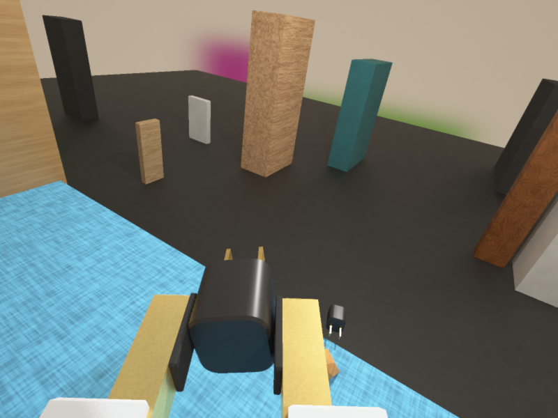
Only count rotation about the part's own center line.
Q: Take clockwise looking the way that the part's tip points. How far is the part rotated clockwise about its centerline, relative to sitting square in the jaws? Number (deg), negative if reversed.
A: -7.2
